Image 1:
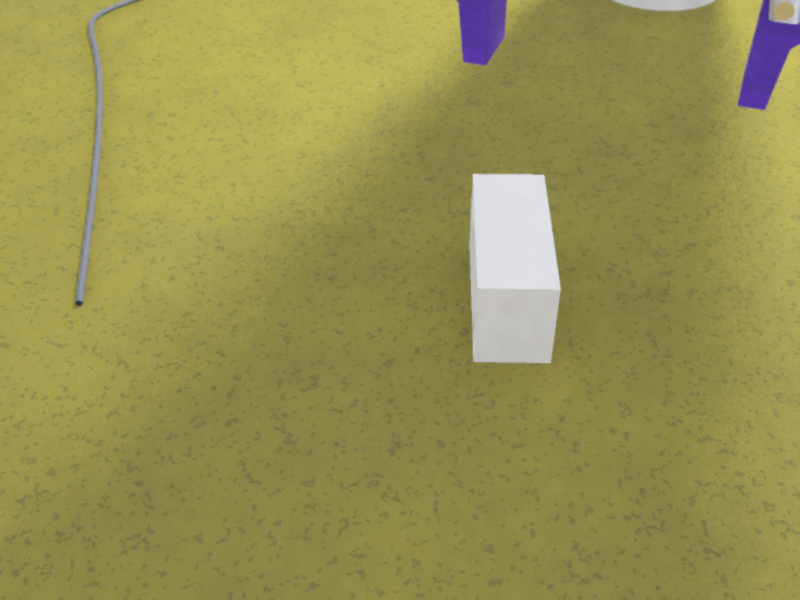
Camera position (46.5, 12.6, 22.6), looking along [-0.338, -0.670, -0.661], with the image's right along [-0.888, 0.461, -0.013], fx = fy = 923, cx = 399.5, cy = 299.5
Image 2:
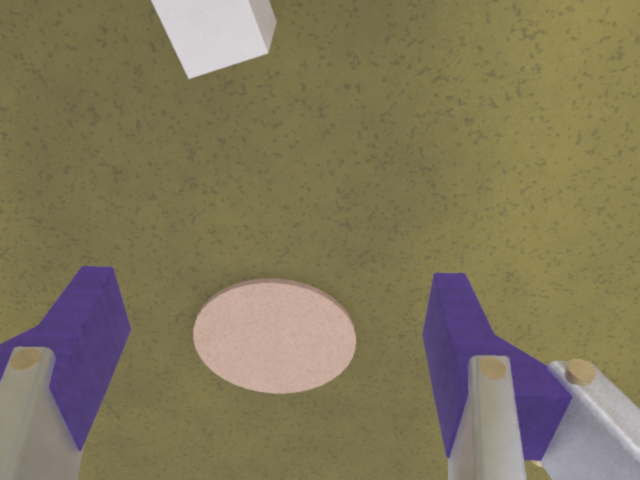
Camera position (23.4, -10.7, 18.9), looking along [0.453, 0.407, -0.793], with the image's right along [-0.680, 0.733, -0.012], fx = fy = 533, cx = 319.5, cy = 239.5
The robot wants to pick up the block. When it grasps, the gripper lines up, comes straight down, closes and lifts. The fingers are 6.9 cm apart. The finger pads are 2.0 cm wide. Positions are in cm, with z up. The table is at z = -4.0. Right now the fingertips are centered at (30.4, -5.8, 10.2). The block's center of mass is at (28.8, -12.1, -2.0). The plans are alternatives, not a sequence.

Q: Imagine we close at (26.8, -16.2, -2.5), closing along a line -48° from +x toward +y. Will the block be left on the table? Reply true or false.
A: true

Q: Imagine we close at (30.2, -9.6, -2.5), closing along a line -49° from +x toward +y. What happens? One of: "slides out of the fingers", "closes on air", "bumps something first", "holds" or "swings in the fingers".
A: holds

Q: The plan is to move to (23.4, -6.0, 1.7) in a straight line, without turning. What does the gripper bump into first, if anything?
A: Nothing

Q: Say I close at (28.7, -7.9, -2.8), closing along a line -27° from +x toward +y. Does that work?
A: No

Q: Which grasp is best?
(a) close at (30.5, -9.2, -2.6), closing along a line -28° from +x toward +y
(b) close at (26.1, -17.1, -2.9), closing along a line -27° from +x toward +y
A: (a)
